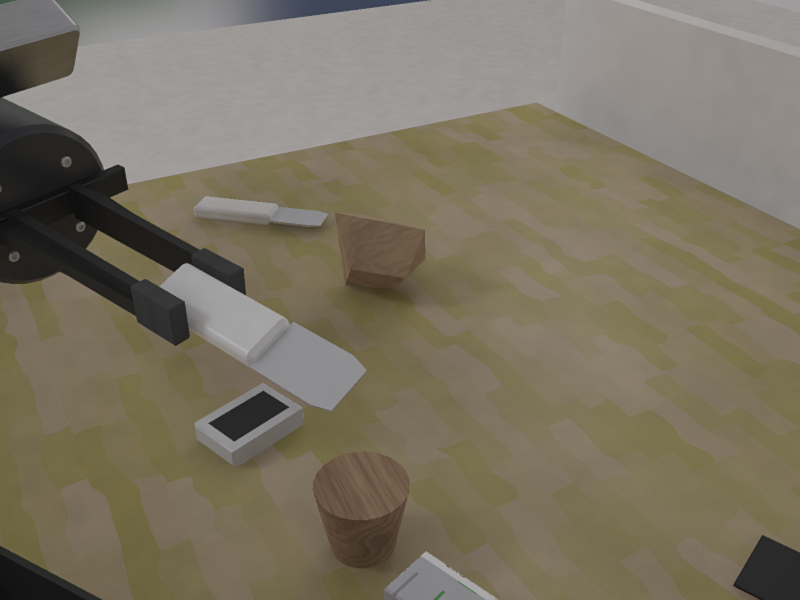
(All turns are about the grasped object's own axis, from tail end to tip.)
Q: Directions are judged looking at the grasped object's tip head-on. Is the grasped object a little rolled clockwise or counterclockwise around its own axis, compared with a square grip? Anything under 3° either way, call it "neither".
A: counterclockwise
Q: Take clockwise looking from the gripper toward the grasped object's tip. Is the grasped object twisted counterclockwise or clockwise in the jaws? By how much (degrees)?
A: clockwise, 20°
